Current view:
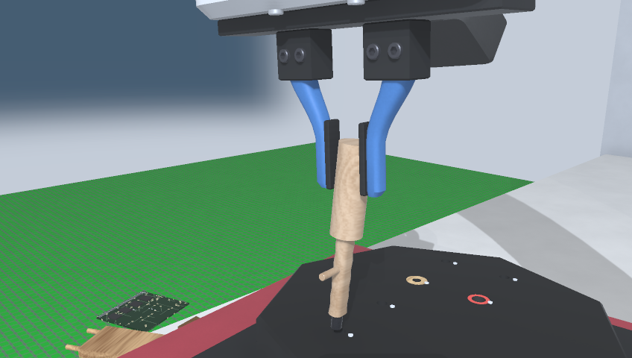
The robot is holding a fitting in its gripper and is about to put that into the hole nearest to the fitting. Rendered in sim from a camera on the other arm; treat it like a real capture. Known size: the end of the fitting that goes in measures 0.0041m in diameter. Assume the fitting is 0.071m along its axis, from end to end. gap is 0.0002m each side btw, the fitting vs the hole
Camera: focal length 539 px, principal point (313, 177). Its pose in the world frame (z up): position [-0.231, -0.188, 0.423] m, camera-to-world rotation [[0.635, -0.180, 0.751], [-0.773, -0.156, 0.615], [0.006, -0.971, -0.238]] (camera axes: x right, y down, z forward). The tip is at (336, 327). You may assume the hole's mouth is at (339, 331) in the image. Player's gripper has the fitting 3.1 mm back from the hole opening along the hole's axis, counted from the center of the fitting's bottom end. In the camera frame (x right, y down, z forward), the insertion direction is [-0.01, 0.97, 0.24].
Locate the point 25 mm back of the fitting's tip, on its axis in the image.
(342, 266)

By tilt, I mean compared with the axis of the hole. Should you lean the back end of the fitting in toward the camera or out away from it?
away

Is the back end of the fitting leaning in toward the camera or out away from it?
toward

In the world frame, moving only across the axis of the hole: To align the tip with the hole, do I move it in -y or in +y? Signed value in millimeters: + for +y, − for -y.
+0.5

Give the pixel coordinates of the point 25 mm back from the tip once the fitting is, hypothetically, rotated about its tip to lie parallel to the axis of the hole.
(337, 265)

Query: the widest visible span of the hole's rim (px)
12 px

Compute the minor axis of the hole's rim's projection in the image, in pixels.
6 px

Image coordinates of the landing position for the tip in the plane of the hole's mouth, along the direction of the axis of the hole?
(335, 334)

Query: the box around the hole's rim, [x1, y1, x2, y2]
[333, 328, 345, 334]

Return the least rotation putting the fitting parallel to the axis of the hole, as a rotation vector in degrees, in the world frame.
[-5, -1, 0]

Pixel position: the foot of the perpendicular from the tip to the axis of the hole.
(339, 323)

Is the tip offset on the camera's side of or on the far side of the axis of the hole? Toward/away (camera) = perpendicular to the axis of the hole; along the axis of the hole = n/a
Camera's side

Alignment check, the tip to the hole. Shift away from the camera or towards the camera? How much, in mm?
Away, 2.8 mm

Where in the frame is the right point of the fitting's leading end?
(341, 327)

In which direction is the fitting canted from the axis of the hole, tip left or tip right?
Left

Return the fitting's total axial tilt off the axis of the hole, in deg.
5°
